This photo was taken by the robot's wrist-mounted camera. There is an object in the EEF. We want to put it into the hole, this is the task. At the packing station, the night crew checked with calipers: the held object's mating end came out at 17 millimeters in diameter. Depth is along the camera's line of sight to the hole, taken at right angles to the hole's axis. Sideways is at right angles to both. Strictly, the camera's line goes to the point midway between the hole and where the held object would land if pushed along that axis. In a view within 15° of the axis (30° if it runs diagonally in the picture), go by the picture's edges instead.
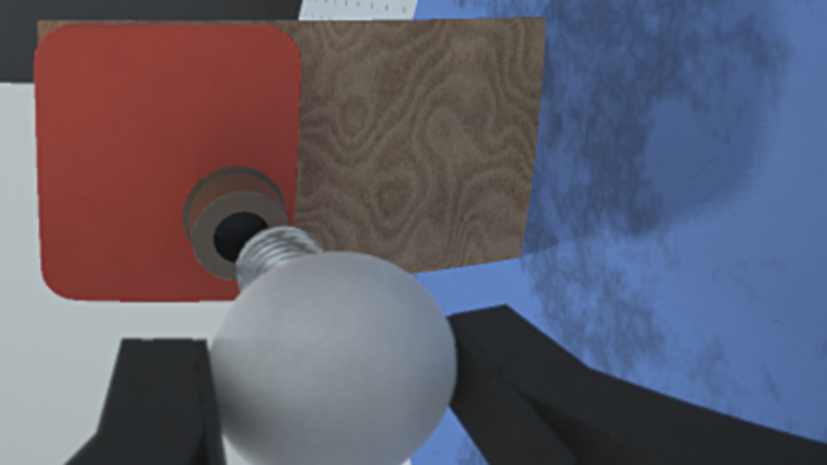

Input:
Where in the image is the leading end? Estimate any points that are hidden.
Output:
(279, 265)
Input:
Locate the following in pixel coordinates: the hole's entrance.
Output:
(242, 237)
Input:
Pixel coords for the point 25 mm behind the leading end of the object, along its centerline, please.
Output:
(310, 328)
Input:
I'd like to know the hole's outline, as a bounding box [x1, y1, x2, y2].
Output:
[213, 211, 270, 263]
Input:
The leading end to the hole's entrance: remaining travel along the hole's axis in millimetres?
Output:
76.3 mm
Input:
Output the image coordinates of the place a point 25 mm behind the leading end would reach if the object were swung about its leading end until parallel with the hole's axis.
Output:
(308, 333)
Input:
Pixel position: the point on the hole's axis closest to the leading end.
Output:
(289, 381)
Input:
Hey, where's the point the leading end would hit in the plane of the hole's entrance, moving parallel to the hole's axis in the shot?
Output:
(231, 152)
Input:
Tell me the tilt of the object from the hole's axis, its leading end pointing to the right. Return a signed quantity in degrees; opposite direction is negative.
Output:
-1
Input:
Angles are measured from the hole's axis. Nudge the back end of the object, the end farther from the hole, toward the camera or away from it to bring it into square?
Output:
Away from it
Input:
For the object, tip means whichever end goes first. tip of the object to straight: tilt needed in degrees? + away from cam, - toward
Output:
-2°
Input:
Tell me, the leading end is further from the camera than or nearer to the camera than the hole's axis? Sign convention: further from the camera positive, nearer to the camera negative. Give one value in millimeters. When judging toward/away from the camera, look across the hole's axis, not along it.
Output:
-27.7
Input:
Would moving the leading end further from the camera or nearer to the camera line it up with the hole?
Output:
Further
